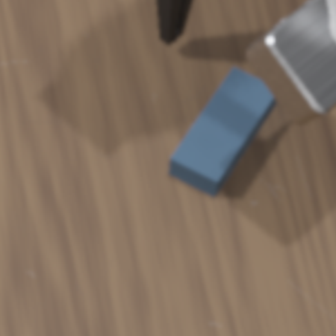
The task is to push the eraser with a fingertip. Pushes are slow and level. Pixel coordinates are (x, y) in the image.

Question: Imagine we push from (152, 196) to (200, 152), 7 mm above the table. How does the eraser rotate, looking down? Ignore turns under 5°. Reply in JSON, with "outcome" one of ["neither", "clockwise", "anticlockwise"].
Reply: {"outcome": "neither"}
